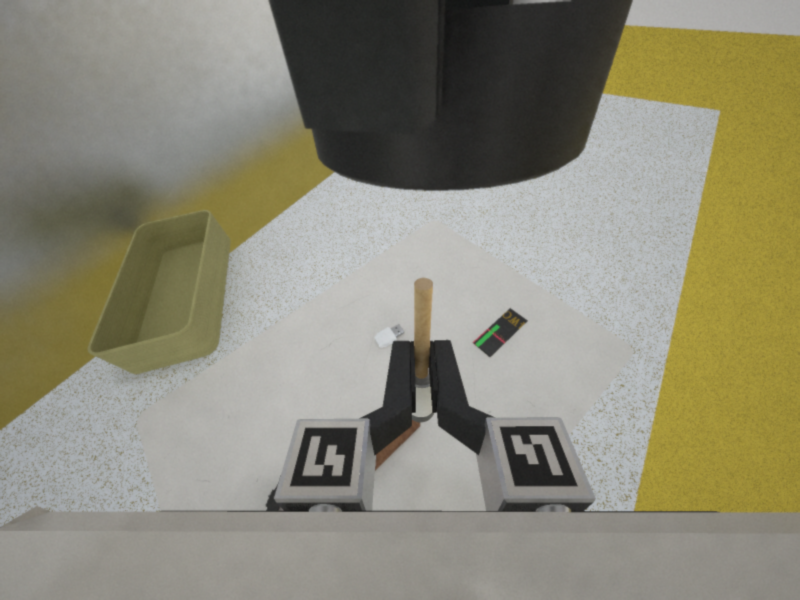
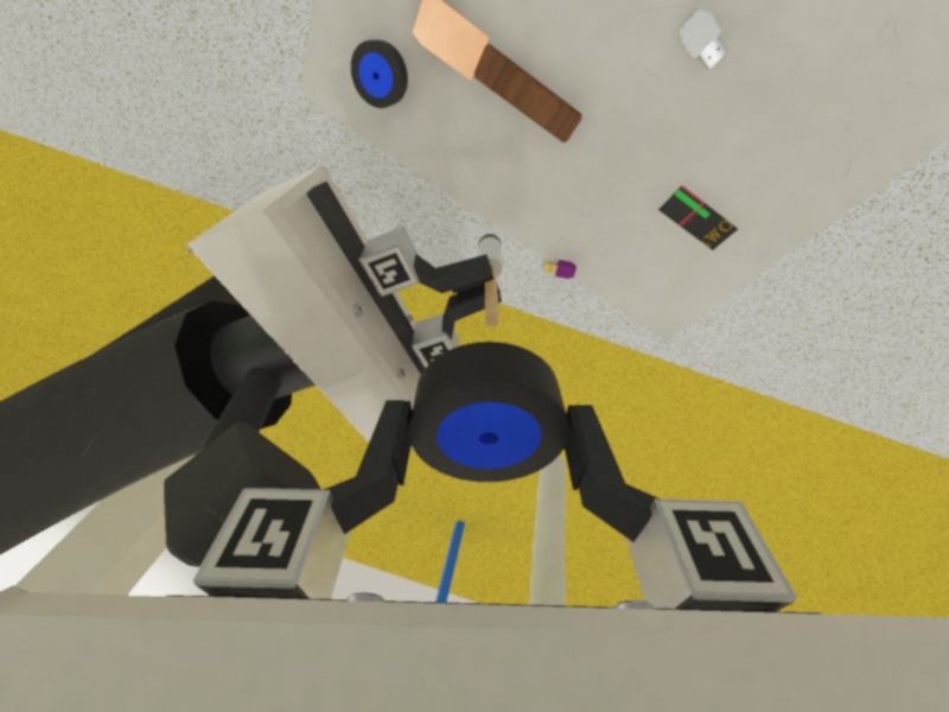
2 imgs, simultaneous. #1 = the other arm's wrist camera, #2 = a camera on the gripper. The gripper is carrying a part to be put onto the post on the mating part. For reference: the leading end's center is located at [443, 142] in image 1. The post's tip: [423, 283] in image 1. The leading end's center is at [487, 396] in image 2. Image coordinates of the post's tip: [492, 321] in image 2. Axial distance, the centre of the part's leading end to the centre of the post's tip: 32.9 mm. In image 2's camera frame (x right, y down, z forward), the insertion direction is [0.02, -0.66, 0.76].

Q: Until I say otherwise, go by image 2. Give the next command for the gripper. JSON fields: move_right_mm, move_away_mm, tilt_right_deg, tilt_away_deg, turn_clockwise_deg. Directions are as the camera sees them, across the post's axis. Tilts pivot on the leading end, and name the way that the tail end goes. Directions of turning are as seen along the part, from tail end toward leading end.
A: {"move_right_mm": 2.0, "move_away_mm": -3.3, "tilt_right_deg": -1, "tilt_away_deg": 2, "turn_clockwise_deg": 0}
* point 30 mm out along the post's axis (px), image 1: [427, 156]
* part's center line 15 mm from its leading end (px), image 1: [448, 18]
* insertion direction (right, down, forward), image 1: [0.03, 0.73, 0.69]
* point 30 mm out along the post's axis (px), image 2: [493, 381]
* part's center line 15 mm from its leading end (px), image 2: [488, 437]
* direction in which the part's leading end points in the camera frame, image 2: [0.00, -0.63, 0.78]
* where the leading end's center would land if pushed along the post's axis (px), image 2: [486, 328]
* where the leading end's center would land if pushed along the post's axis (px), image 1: [434, 291]
